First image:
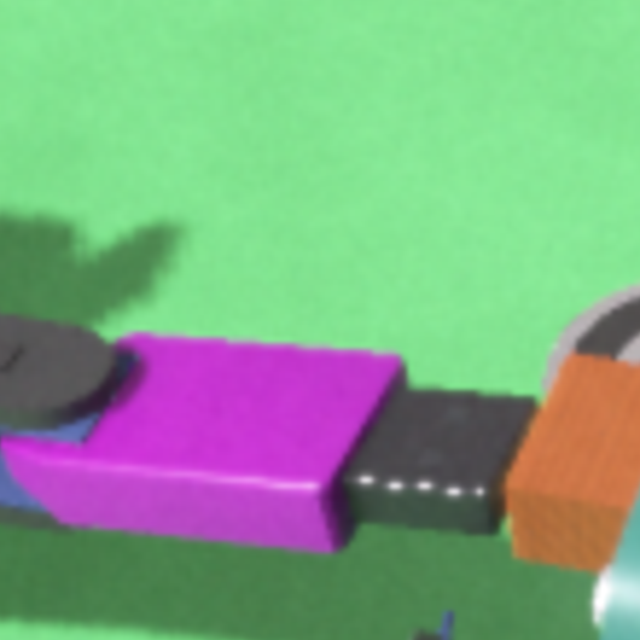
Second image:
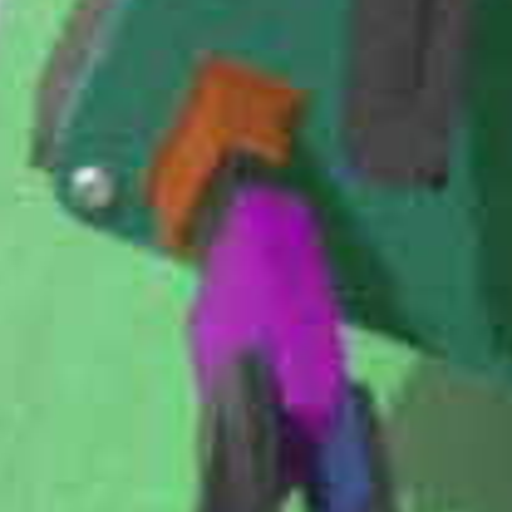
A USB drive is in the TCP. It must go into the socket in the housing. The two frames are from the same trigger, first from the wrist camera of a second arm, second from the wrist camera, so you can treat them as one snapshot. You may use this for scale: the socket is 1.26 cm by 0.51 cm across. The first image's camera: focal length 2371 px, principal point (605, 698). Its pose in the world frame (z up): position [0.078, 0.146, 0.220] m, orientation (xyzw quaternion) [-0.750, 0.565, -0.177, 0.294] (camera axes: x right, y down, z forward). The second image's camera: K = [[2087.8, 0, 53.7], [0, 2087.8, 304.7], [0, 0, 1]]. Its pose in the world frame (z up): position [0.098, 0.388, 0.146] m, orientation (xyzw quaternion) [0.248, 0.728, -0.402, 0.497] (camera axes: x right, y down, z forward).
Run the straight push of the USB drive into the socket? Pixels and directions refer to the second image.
Not yet. Swing the USB drive's rear end 5° left and 3° toward the camera, pivoting on its tip. Roll it 4° clockwise, as seen from its rear end. Move the USB drive 1 mm left and 1 mm away from the camera. Then slide it straight in.

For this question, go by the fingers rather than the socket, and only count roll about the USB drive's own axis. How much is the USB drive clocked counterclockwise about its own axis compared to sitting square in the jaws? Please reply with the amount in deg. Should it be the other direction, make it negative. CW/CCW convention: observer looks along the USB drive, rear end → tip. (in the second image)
0

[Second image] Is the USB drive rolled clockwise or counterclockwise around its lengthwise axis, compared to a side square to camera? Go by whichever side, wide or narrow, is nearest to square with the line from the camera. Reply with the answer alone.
clockwise
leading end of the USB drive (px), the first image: (518, 466)
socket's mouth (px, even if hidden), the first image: (538, 453)
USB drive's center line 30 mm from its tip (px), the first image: (170, 433)
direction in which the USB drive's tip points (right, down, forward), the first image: [0.94, 0.12, -0.32]
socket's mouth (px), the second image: (220, 203)
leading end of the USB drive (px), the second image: (227, 196)
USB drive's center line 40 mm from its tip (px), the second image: (283, 438)
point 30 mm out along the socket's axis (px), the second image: (229, 368)
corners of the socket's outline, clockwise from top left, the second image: (223, 148), (267, 165), (217, 257), (174, 241)
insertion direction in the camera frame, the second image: [0.04, -0.55, 0.83]
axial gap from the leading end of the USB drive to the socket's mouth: 1 mm
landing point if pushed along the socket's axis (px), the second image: (227, 191)
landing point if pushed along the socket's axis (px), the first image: (531, 468)

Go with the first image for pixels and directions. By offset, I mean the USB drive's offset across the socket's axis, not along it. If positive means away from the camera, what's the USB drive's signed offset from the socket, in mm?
-1 mm
